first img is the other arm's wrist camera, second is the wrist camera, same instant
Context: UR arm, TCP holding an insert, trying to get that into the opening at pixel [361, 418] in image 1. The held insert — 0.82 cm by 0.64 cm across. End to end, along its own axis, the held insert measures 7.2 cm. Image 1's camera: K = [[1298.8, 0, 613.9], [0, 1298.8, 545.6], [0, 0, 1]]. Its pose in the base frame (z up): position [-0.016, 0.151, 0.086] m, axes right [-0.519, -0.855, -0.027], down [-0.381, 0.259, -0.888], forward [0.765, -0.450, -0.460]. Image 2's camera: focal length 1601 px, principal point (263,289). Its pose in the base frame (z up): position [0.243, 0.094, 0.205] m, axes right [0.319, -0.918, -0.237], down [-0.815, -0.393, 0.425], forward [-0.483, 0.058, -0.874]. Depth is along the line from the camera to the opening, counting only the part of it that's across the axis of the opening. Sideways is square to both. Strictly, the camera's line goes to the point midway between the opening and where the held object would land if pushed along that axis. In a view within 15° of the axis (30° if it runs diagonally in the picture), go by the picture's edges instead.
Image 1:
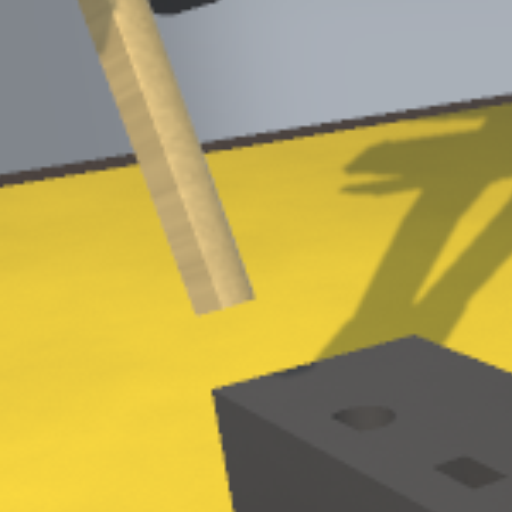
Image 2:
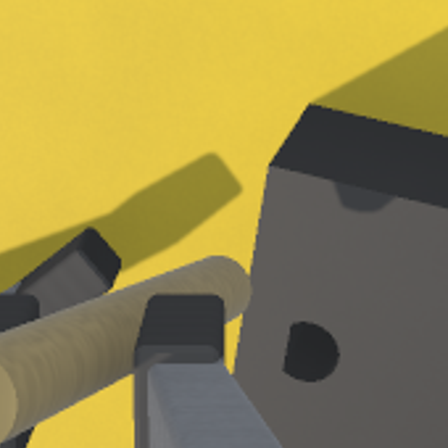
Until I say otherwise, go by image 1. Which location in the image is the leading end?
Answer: (224,307)

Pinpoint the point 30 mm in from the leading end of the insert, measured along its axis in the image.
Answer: (136,68)

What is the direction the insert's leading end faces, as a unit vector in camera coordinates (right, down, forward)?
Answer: [0.28, 0.92, 0.27]

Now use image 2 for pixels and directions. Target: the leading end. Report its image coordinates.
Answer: (218,289)

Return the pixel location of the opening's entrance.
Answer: (306,352)

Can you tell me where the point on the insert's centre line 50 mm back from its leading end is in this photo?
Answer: (68,356)

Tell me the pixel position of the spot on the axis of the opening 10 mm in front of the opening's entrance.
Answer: (289,388)

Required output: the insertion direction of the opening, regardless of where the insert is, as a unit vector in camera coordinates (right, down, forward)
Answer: [0.24, -0.42, 0.87]

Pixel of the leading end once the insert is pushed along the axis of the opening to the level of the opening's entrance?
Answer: (247,242)

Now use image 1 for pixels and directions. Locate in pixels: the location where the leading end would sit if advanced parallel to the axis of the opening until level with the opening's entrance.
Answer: (242,411)

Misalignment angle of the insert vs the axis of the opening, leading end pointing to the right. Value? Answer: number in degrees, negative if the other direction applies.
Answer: 11

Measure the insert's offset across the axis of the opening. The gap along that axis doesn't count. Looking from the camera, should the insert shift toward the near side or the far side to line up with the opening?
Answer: Near side

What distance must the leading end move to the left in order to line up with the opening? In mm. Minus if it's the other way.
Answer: -15.1

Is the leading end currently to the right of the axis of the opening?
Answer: No

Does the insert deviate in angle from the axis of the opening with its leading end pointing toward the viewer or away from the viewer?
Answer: Toward

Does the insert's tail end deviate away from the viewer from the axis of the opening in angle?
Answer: Yes

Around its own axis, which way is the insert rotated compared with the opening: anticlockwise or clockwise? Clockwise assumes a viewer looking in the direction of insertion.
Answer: Anticlockwise

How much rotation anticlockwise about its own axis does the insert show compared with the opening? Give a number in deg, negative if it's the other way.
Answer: 9
